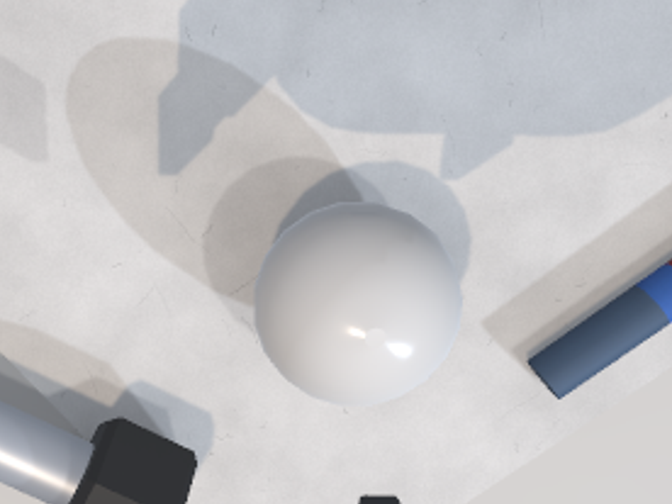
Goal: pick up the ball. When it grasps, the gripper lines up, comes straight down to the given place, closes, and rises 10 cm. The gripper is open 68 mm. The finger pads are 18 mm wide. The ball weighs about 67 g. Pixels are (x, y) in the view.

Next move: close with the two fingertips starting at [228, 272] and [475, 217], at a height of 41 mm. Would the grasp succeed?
No.
